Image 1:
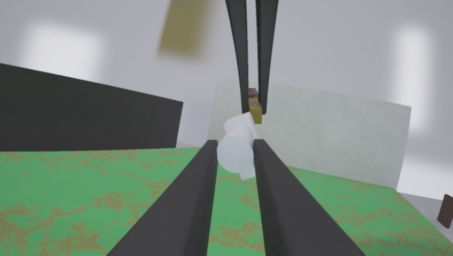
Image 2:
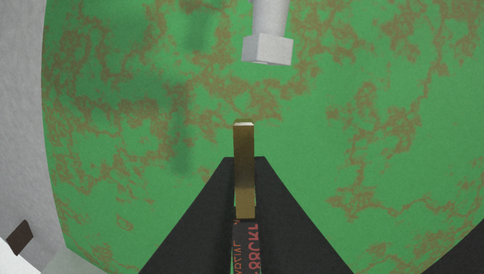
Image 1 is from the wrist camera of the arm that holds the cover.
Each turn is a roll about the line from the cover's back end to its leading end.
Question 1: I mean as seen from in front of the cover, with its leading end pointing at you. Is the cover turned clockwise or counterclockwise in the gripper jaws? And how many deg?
21 deg clockwise
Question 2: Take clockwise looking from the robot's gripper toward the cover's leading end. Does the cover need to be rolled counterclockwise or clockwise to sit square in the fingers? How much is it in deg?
21 deg clockwise
